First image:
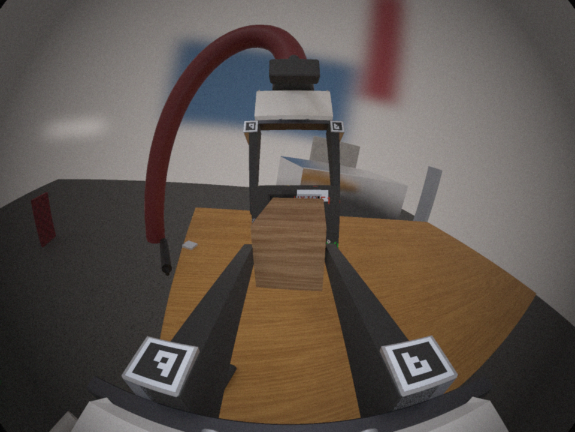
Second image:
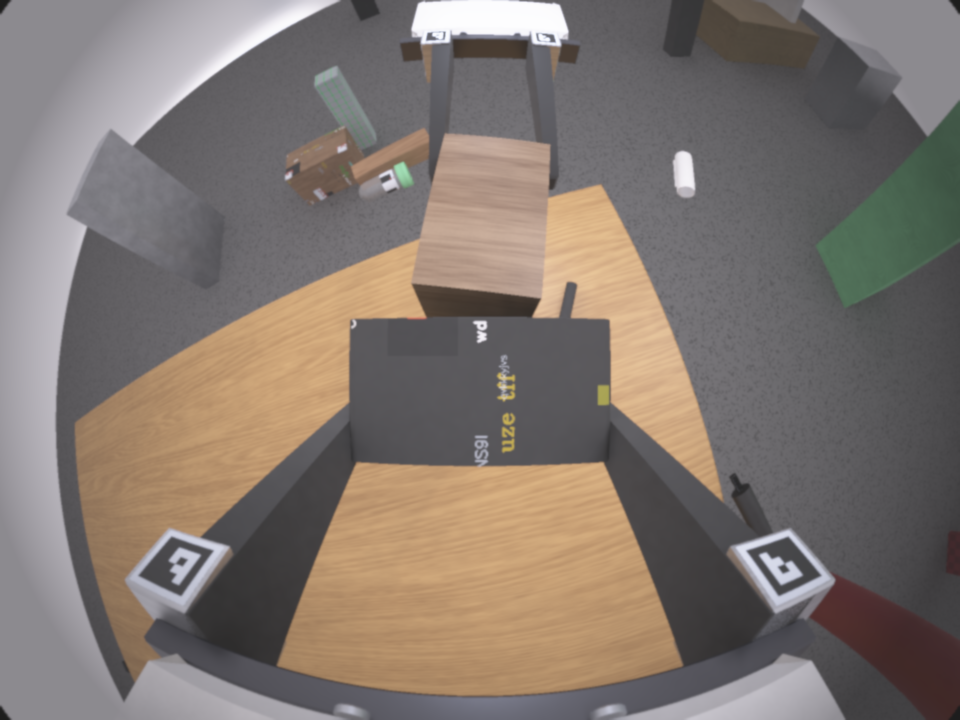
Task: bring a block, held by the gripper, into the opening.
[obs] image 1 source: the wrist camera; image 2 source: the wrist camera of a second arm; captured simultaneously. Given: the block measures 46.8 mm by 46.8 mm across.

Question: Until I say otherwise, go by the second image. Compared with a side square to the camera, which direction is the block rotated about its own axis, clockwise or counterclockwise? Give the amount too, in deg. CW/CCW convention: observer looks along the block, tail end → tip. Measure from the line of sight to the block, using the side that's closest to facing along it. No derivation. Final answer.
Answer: clockwise, 2°
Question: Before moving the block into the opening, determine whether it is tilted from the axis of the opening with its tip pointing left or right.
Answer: left
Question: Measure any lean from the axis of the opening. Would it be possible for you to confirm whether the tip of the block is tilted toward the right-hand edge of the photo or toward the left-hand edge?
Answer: It is tilted toward the left-hand edge.
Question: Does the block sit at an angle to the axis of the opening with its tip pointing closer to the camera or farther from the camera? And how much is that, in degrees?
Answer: closer, 9°
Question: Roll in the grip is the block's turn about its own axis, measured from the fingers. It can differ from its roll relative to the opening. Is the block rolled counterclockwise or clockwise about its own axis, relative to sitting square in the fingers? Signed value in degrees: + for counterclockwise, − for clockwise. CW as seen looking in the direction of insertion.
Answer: 1
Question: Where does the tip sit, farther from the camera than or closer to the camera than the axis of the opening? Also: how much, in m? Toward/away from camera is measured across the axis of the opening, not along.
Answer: closer, 0.0006 m
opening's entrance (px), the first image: (295, 221)
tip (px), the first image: (297, 221)
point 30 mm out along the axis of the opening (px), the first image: (295, 227)
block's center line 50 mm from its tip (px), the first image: (292, 244)
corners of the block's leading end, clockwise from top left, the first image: (273, 197), (323, 198), (321, 244), (274, 243)
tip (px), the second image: (476, 310)
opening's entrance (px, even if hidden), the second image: (482, 329)
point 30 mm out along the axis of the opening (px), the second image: (482, 259)
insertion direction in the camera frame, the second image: [0.00, 1.00, -0.03]
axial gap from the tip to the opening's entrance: 0.0076 m
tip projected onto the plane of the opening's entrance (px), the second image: (475, 328)
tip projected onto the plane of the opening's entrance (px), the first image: (297, 220)
